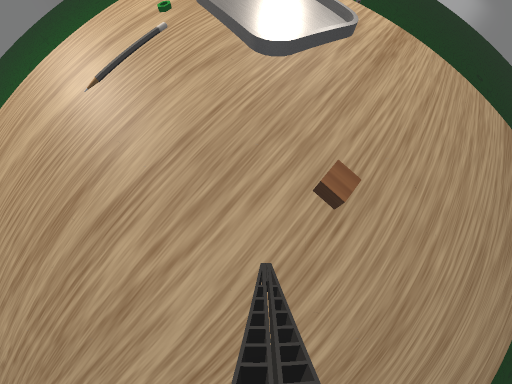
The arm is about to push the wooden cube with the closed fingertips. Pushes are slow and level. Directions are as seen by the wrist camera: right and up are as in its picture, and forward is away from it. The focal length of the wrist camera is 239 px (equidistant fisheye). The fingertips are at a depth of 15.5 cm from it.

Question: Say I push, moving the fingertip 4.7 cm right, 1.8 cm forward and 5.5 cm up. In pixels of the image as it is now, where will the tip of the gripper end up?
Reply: (328, 187)

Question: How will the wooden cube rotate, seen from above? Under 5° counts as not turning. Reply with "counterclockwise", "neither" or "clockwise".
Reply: clockwise
